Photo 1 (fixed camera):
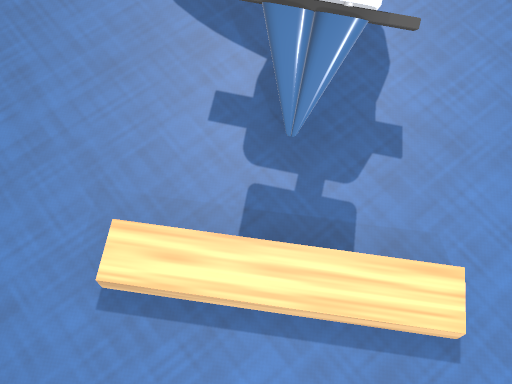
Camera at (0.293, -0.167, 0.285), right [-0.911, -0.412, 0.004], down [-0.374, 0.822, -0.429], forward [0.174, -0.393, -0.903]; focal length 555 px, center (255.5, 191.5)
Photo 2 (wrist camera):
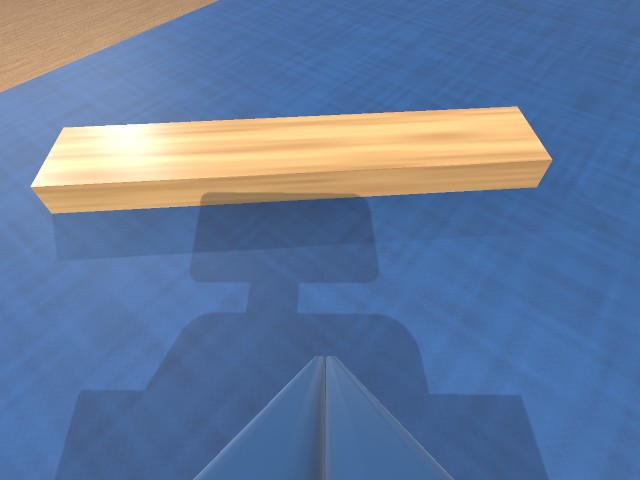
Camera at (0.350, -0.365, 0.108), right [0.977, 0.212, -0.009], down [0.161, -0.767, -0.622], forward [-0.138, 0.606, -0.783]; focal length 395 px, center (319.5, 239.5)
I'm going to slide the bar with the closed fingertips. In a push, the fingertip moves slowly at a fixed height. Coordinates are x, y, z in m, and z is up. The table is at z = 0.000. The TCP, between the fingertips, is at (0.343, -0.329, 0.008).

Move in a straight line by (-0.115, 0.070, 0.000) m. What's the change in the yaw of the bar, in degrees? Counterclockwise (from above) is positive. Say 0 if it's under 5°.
-15

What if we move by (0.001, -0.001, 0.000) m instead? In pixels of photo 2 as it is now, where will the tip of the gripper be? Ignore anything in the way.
(328, 371)

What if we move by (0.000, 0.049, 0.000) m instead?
(355, 226)

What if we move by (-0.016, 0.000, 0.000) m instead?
(266, 355)

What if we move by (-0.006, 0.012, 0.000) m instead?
(313, 323)
